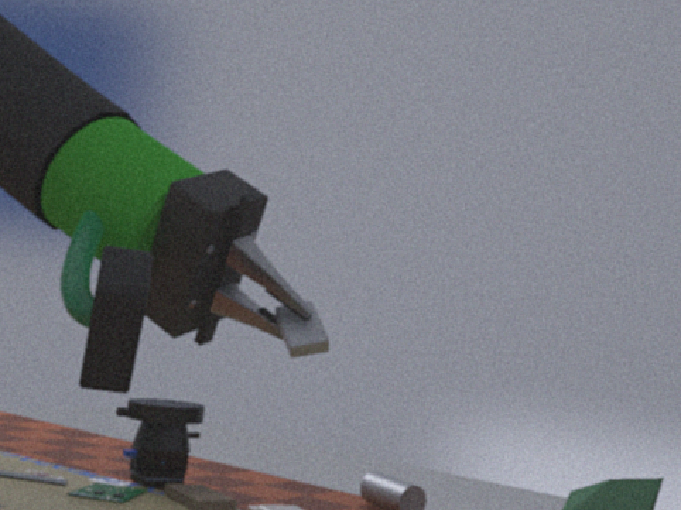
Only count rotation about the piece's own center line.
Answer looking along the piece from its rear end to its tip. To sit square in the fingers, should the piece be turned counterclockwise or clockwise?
Counterclockwise
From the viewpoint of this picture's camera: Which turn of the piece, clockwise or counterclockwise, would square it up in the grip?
Clockwise
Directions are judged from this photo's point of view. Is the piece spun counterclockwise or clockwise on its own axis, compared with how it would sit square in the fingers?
Counterclockwise
